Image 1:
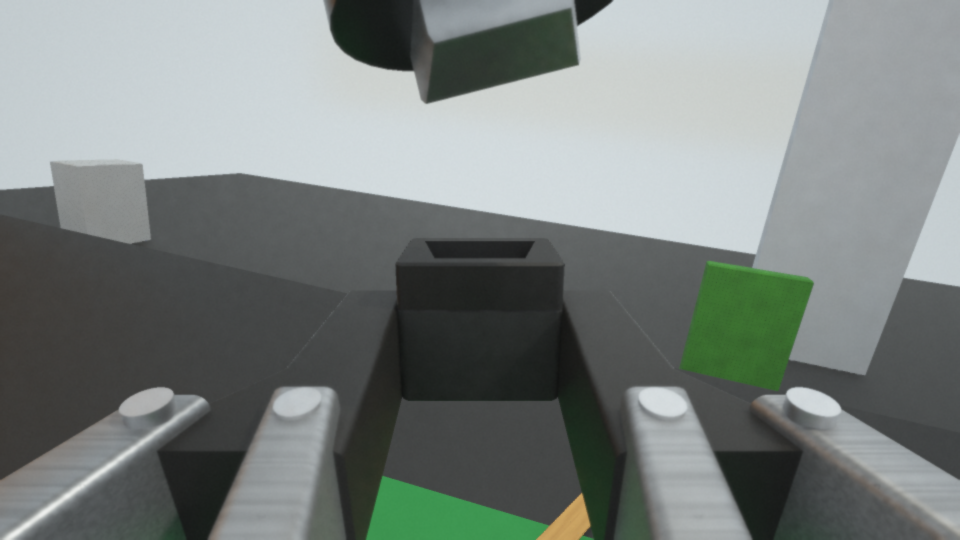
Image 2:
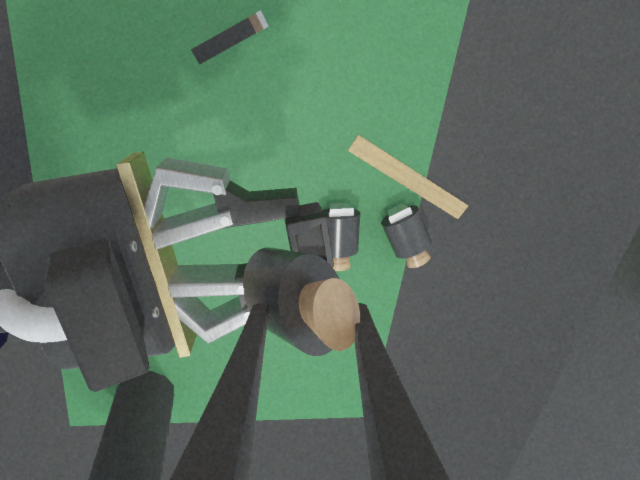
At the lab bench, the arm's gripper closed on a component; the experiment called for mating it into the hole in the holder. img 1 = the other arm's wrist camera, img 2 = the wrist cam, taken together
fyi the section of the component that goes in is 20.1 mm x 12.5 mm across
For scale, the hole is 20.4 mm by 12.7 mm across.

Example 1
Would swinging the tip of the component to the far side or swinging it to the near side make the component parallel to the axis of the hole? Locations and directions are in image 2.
Near side

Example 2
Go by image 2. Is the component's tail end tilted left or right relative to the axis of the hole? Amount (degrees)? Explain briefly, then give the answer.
Tip at [267, 287]
50 mm back along its center line: [323, 309]
If it were straight, that would be at [276, 360]
The difference has a component of 57.4 px right
At about 3.17 px/mm, that's 57.4 / 3.17 = 18.1 mm
Its tail end leans asin(18.1 / 50) = 21° that way, so its tip points left
Answer: Right, 21°

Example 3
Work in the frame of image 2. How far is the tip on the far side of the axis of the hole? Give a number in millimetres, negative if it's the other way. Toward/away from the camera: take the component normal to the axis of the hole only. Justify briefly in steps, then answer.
Image 2: tip at [267, 287], hole at [311, 246]
Image 1: tip at [502, 58], hole at [480, 249]
Let g be the gap along the axis, d the offset away from image 2's camera, and s the offset to the right in image 2
s ≈ -22.6 mm
In image 2 it looks 9.7 mm out along the axis: 0.41 g + 0.91 d + 0.12 s = 9.7
In image 1 it looks 20.7 mm out along the axis: 0.97 g + 0.01 d + 0.23 s = 20.7
Solving: g = 26.7 mm, d = 1.6 mm
Answer: 1.6

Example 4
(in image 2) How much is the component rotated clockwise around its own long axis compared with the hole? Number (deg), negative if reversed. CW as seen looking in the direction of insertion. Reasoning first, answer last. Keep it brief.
Across its tip, its midline runs from [262, 266] to [273, 308]
Matched to the hole, that would run from [262, 266] to [273, 308]
So it's rolled about 0°
Answer: 0
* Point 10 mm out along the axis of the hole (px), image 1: [480, 190]
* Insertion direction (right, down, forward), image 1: [0.00, 0.96, 0.28]
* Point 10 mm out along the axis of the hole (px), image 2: [314, 255]
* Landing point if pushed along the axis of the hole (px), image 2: [264, 261]
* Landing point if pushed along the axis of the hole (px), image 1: [499, 291]

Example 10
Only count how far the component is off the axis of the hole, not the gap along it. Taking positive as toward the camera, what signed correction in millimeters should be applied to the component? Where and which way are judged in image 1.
-22.4 mm

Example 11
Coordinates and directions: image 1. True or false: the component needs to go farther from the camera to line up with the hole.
True
